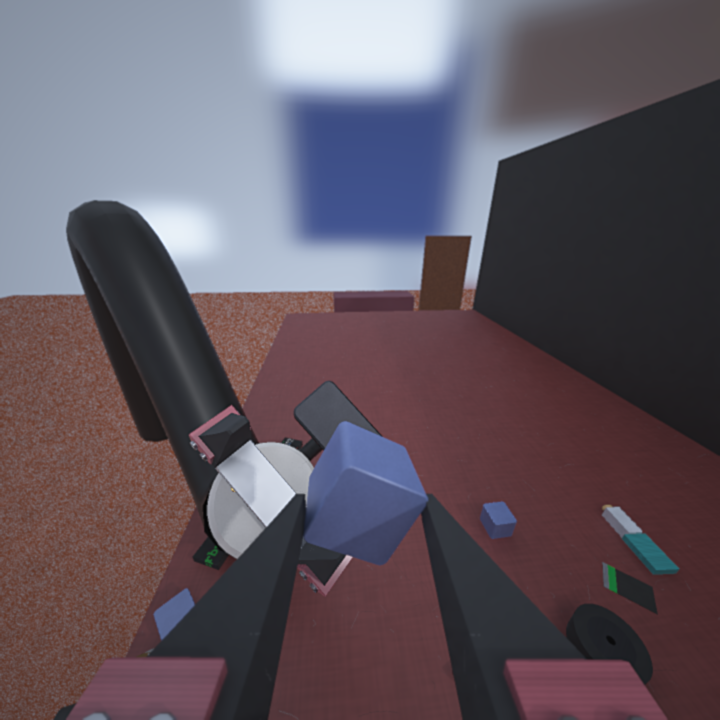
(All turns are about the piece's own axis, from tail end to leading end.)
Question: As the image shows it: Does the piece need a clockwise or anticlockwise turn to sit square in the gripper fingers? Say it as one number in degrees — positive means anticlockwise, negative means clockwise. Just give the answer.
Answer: 29
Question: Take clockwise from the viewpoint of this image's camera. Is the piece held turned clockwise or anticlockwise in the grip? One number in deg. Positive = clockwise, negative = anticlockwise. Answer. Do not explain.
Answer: 29
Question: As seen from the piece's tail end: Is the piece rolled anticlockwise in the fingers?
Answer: No
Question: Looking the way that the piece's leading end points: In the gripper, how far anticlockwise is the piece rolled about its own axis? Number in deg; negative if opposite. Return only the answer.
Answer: -29
